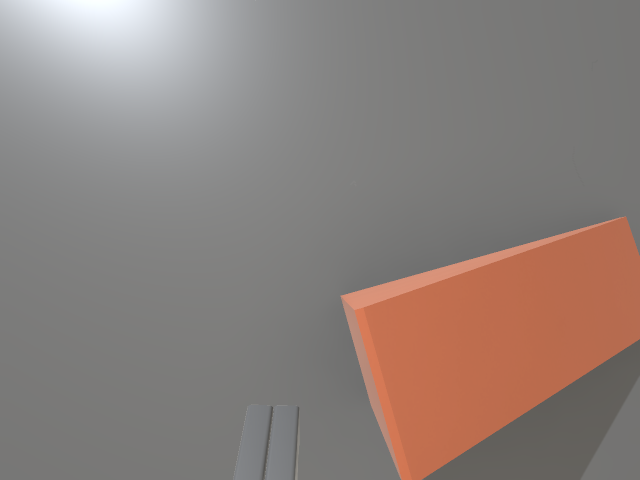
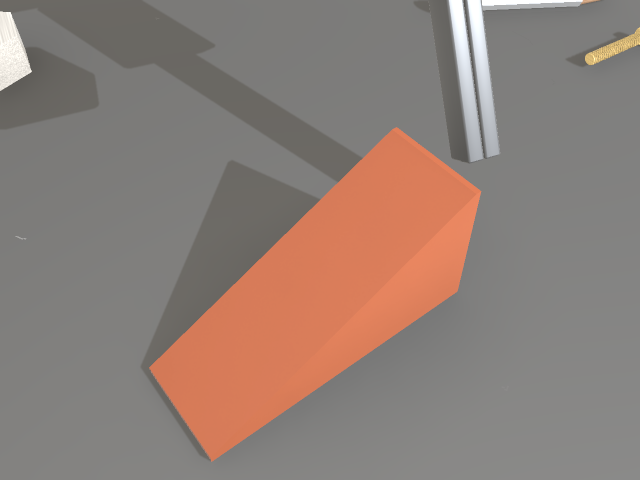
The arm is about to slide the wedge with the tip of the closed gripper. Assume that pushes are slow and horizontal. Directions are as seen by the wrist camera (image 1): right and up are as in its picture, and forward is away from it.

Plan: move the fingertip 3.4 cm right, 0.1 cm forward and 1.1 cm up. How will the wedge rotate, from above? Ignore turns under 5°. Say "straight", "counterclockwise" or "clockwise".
straight

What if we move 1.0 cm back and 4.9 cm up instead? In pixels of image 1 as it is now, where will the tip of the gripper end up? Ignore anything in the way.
[269, 224]

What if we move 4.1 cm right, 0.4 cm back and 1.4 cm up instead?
[440, 371]

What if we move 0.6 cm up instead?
[274, 397]

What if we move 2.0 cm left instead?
[196, 421]
